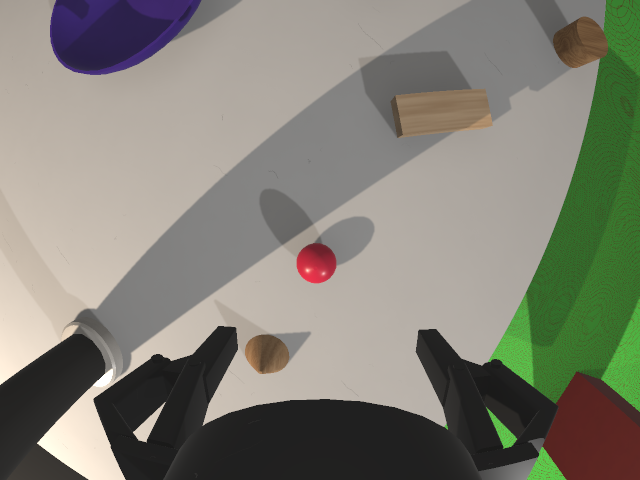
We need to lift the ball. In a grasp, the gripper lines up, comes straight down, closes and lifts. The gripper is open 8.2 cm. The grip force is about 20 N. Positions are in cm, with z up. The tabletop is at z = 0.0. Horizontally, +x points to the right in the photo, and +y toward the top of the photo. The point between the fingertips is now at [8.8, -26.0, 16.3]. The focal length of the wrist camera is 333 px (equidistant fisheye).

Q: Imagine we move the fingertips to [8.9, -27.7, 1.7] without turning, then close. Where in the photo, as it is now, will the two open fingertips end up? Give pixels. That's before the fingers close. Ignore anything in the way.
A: [283, 281] and [375, 282]

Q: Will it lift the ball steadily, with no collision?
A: No.

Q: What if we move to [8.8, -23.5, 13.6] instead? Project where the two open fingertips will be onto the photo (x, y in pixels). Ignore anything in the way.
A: [247, 272] and [408, 274]

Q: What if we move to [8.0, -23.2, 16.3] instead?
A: [215, 282] and [405, 285]
